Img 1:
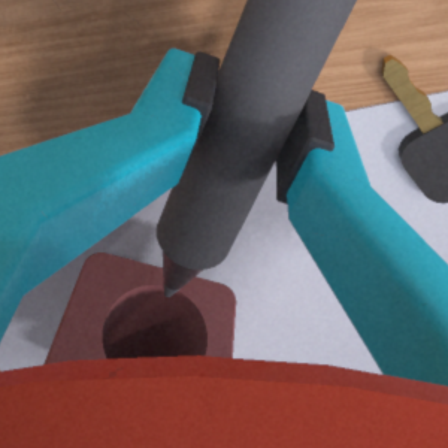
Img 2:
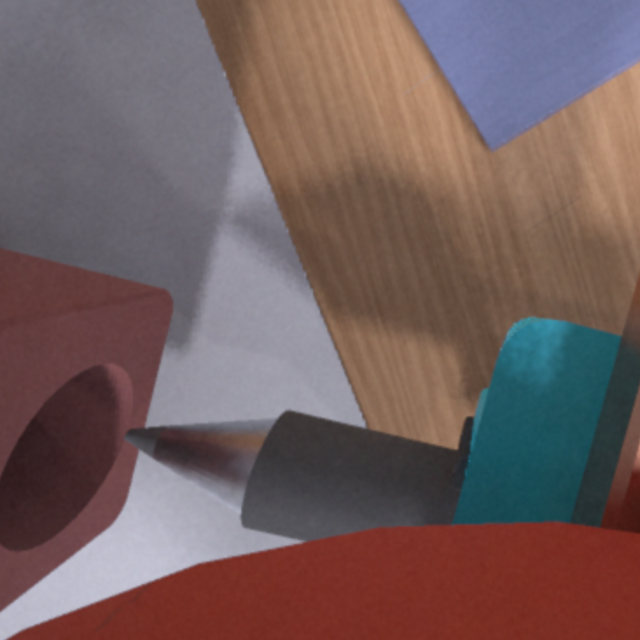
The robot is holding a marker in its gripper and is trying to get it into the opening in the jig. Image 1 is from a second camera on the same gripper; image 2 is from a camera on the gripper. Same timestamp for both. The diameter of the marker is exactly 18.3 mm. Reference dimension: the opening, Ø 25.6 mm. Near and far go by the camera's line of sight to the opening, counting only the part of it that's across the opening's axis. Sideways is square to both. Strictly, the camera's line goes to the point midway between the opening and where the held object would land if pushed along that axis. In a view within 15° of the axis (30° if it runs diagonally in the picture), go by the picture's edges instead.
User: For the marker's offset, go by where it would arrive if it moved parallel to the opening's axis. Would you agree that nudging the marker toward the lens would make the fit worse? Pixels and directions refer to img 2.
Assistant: No

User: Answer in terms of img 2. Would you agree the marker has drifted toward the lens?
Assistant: No
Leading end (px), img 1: [167, 293]
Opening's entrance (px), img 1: [156, 333]
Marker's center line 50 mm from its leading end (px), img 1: [233, 148]
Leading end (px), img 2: [128, 434]
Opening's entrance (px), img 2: [73, 452]
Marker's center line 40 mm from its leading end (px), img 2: [377, 491]
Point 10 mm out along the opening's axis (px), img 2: [144, 468]
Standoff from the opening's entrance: 2 mm
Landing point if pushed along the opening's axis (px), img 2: [115, 431]
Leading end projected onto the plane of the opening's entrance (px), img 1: [165, 298]
